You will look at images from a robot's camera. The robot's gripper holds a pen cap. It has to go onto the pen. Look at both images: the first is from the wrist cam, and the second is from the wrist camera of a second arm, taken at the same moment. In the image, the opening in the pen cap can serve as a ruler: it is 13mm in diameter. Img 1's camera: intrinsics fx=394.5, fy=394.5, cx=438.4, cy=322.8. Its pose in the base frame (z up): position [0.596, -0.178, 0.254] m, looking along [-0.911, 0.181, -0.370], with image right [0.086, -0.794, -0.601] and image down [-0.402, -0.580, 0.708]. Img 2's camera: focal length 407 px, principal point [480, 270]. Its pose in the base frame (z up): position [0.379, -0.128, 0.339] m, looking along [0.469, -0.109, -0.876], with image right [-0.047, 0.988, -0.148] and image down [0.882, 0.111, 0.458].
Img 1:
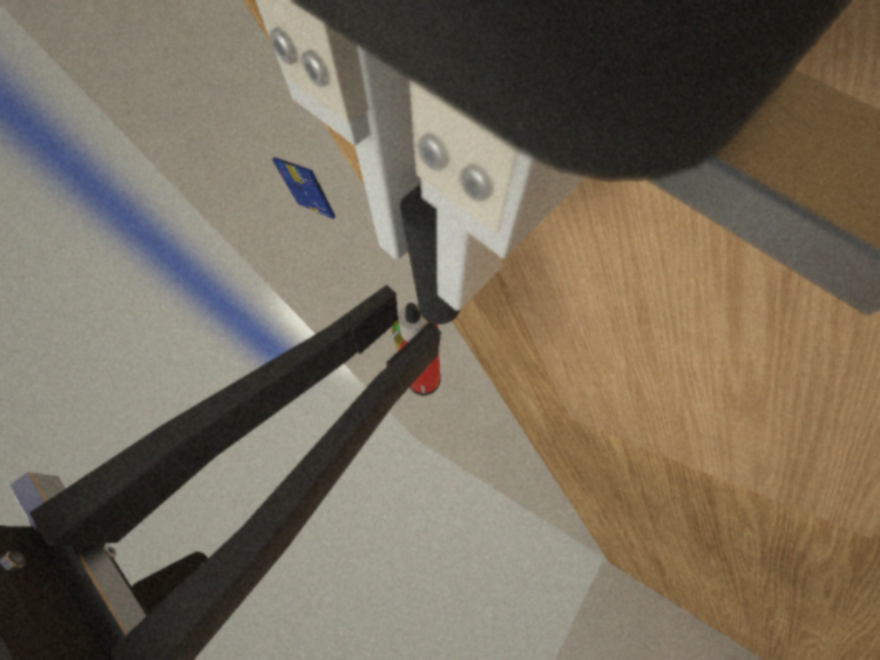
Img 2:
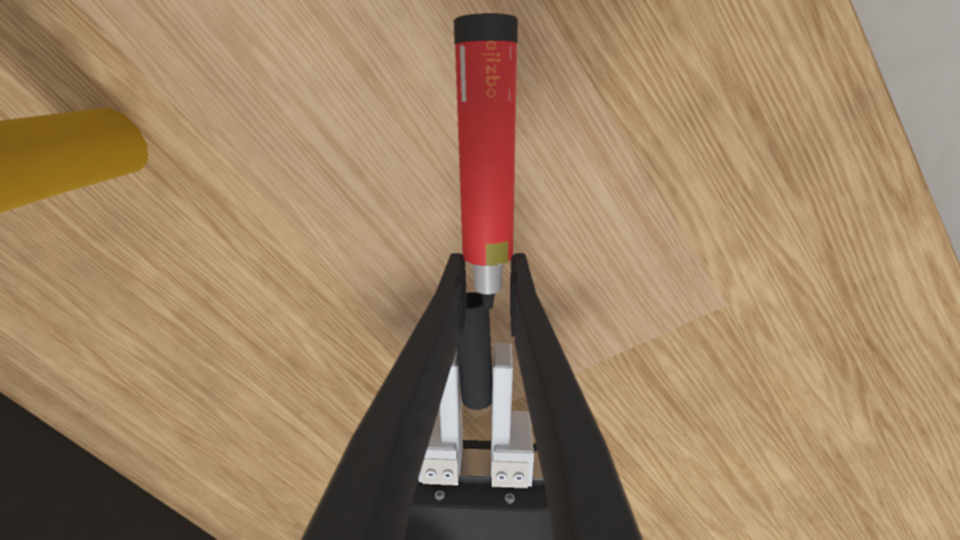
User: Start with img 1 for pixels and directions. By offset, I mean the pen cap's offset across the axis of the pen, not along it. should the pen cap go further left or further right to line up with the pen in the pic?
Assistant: further left

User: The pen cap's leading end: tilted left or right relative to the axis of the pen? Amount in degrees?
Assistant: right, 1 deg

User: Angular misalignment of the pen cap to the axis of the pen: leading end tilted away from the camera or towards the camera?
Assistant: towards

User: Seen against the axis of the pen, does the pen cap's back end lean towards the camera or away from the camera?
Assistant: away
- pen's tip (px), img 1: [410, 306]
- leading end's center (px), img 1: [439, 305]
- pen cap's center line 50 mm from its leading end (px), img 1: [432, 211]
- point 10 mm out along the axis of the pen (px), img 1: [408, 293]
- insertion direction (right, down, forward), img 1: [0.01, 0.40, 0.92]
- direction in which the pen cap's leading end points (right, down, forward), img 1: [0.04, 0.42, 0.91]
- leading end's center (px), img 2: [470, 299]
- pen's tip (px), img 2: [488, 307]
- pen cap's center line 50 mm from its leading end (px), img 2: [477, 394]
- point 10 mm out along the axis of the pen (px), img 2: [488, 328]
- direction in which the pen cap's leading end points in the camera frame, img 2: [-0.06, -0.92, -0.40]
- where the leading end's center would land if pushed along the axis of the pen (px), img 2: [470, 298]
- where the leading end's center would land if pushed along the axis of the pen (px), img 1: [439, 306]
